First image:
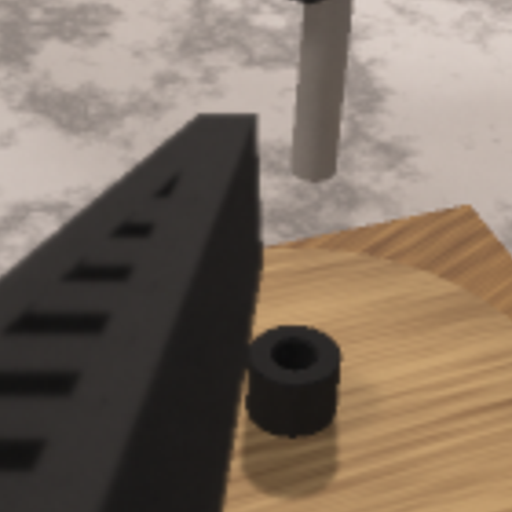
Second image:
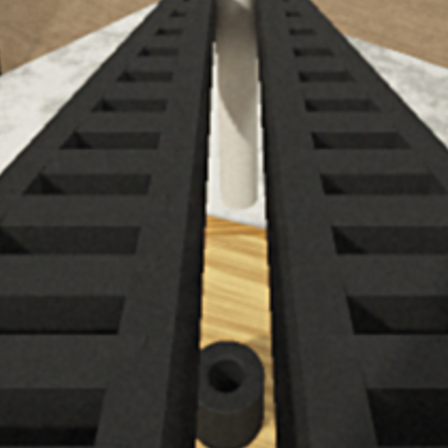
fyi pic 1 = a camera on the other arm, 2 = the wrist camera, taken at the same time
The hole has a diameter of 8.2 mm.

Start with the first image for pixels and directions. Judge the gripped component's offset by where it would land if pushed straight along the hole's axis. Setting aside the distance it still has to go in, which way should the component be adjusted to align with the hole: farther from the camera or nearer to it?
Farther
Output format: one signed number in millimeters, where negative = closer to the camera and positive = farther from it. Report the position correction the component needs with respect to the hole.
5.3
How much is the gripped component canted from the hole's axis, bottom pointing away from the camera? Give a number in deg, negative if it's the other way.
0
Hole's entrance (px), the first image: (294, 353)
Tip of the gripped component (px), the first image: (313, 169)
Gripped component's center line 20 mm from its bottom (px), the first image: (322, 69)
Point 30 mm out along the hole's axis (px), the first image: (303, 224)
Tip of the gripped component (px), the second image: (239, 196)
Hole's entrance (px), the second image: (226, 373)
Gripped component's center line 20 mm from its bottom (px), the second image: (237, 114)
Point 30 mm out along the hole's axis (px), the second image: (225, 272)
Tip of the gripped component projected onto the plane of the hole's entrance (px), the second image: (239, 355)
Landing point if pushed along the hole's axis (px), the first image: (298, 372)
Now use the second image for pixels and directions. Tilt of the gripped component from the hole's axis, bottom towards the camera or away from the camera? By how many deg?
1 degree towards
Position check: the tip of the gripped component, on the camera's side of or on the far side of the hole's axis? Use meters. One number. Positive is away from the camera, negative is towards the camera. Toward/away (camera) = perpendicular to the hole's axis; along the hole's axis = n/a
0.0045
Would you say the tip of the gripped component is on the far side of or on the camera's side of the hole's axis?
Far side
